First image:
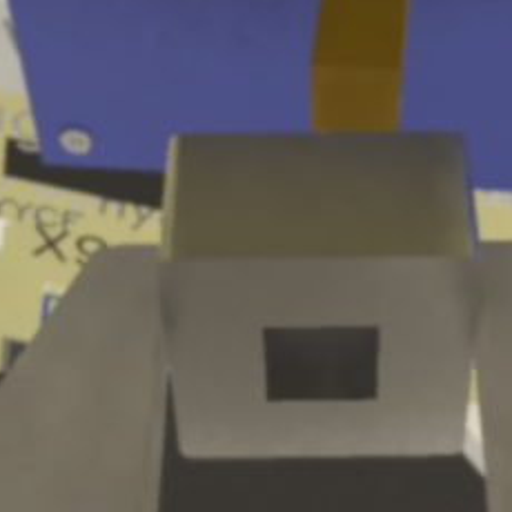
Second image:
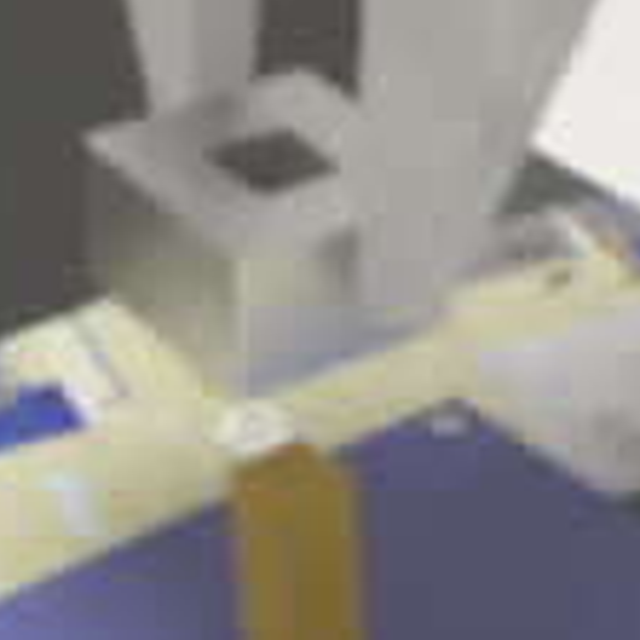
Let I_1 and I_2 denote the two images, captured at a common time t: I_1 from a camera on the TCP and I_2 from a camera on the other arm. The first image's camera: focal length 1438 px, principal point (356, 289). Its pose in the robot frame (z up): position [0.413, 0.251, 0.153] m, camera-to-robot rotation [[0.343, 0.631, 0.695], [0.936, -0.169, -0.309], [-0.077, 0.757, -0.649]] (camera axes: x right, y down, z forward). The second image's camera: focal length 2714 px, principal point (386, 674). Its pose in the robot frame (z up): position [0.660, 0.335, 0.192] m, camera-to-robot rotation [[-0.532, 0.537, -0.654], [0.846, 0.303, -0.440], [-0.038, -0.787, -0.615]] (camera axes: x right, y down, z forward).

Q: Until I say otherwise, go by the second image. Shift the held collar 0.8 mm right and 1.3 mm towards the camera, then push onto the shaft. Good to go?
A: Not yet. Swing the held collar's tail end 6° left and 3° away from the camera, pivoting on its leading end. Then make that move, and push it straight on.

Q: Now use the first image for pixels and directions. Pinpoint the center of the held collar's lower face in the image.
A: (320, 236)

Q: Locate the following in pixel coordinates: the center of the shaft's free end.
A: (353, 109)

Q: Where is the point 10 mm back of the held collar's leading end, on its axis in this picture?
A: (321, 325)

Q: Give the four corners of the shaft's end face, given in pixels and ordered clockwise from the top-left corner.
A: (320, 82), (386, 86), (385, 135), (321, 131)

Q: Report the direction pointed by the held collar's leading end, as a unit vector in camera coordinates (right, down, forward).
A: [-0.03, -0.73, 0.69]

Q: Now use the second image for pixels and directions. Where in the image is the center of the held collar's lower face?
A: (268, 301)

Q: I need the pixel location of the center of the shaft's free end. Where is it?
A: (289, 460)

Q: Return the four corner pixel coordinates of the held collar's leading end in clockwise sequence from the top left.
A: (83, 277), (298, 205), (454, 325), (234, 409)

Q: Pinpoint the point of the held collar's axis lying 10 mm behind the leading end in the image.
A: (272, 202)

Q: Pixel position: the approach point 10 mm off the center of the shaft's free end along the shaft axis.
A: (282, 366)

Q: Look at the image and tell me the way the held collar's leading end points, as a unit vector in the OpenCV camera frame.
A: [-0.06, 0.75, 0.65]

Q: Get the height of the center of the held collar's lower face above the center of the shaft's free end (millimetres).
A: 15.9

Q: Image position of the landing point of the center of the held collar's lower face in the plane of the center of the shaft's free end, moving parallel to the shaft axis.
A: (279, 453)

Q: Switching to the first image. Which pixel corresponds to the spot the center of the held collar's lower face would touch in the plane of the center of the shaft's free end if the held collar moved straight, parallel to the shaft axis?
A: (336, 108)
